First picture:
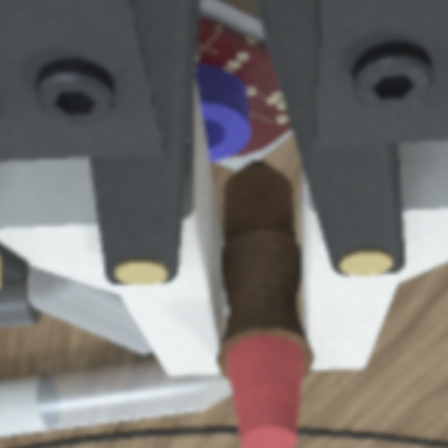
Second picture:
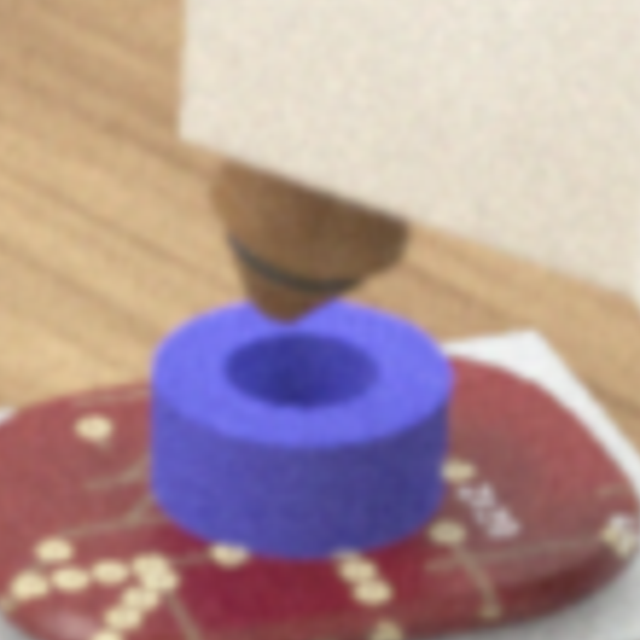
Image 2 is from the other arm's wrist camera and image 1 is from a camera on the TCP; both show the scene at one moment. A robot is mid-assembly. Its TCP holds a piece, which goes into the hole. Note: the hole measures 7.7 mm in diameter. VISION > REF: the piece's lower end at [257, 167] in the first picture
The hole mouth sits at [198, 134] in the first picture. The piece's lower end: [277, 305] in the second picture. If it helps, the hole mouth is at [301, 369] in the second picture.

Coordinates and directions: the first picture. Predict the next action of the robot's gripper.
Tilt the piece's back end 16° away from the camera, pivoting on its tip. Move the piece 7.8 mm left and 3.3 mm away from the camera. Then guide it straight in.
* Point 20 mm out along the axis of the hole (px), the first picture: [203, 260]
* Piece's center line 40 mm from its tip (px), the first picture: [267, 408]
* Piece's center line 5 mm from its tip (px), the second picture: [307, 219]
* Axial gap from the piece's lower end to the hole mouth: 8.0 mm
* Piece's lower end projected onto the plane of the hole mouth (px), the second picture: [272, 456]
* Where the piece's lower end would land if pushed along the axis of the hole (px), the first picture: [253, 117]

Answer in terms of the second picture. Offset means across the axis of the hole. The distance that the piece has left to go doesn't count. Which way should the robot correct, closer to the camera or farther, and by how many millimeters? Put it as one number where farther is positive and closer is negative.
+8.4 mm

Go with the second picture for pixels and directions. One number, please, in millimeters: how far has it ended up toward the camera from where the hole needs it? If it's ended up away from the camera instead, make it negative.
+8.4 mm
